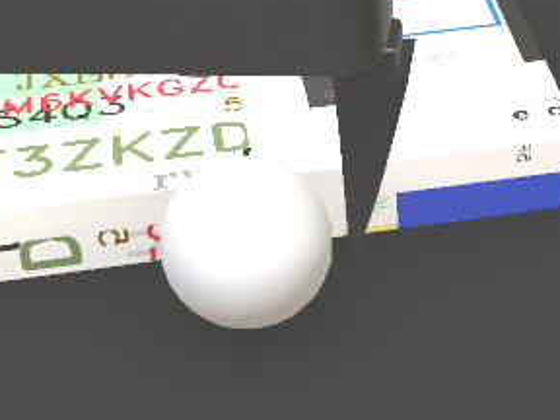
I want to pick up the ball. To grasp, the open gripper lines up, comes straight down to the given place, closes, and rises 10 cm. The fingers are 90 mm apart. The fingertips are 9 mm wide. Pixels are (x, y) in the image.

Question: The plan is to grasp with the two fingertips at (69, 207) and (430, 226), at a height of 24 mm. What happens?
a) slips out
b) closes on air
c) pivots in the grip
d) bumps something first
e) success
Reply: e
